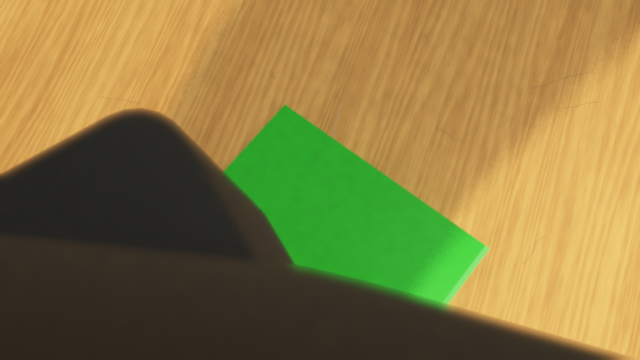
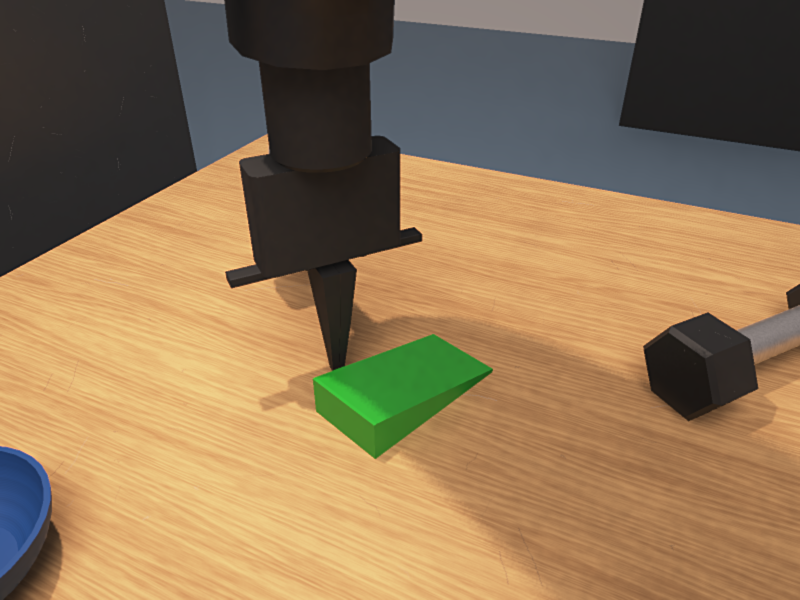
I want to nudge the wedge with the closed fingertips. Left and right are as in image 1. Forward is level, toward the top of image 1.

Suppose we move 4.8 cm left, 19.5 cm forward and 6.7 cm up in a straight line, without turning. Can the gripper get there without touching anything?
No.
